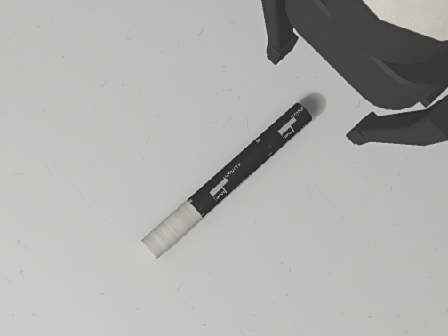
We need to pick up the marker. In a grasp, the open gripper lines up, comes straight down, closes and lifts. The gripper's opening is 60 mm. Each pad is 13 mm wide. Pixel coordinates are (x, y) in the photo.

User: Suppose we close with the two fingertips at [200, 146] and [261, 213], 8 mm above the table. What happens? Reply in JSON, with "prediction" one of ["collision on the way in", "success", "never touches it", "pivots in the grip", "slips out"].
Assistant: {"prediction": "success"}
